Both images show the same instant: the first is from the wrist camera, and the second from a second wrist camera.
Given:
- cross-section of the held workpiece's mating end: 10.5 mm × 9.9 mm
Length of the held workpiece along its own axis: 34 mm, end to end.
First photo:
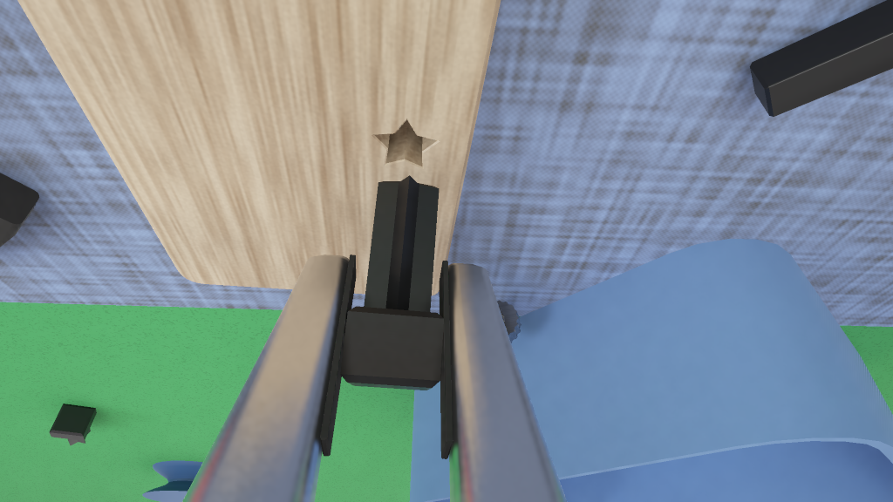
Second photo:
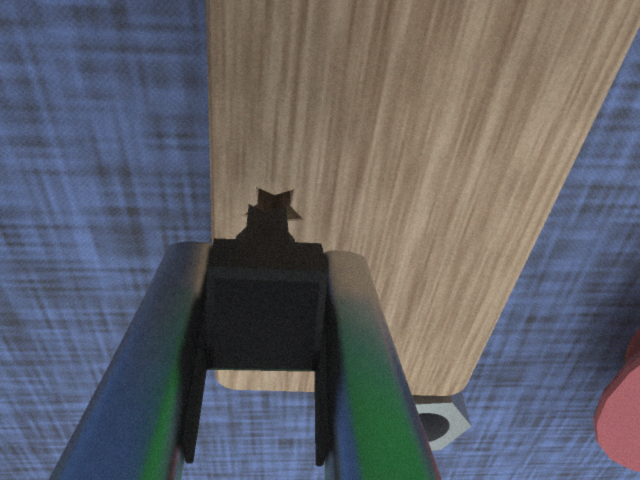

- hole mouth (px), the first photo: [405, 146]
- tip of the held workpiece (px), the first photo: [408, 187]
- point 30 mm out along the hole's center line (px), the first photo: [394, 286]
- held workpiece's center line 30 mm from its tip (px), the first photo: [392, 361]
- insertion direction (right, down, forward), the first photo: [0.00, -0.80, 0.60]
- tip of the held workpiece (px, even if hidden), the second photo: [266, 227]
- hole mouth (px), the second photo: [273, 209]
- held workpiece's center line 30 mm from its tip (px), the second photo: [265, 310]
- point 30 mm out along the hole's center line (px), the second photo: [267, 330]
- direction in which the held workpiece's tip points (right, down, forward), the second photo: [-0.10, -0.36, 0.93]
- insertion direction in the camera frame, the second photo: [-0.04, -0.64, 0.77]
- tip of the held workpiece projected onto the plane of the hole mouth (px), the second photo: [267, 201]
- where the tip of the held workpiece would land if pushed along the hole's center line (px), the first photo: [411, 155]
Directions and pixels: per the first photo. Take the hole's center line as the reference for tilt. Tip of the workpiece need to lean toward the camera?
No
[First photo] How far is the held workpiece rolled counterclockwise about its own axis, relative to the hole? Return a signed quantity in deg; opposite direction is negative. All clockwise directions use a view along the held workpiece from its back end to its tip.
0.0
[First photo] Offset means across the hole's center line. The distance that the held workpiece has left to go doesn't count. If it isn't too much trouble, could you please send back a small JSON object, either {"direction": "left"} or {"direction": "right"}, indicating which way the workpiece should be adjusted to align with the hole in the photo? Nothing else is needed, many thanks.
{"direction": "left"}
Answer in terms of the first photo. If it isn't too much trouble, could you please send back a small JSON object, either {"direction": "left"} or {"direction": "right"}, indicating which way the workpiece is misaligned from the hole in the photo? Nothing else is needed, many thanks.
{"direction": "right"}
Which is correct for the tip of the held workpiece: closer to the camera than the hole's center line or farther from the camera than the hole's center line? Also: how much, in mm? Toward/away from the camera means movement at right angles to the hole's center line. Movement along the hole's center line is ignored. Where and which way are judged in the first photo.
farther, 1.9 mm
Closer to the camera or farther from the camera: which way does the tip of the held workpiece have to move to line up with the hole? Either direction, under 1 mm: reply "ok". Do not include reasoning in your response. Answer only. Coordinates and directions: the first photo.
closer
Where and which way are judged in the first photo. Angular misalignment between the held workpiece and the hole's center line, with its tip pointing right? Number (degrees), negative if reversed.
1.1
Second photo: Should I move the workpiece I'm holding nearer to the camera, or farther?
I should move it farther.
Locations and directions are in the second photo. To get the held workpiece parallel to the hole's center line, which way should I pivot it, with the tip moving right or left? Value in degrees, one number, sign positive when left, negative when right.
-1.3
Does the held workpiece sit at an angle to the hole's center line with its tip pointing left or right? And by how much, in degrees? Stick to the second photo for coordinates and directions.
left, 1.3°
